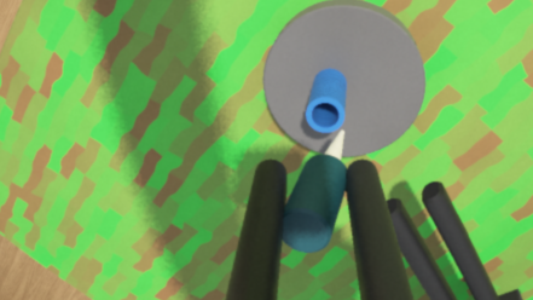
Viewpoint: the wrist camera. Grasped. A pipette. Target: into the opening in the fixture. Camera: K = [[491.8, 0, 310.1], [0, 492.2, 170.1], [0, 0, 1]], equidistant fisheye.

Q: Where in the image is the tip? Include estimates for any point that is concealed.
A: (342, 132)
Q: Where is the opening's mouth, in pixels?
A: (325, 115)
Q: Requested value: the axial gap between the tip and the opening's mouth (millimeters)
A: 7.5 mm
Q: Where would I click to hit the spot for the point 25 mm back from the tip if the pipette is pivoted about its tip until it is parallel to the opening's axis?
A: (339, 160)
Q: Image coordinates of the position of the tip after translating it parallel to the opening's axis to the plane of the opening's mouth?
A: (342, 124)
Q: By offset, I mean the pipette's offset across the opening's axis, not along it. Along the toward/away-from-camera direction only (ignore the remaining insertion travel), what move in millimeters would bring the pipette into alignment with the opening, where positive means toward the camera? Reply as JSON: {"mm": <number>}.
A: {"mm": 3.6}
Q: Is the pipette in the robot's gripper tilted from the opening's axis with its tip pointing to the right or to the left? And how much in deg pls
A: right, 7°
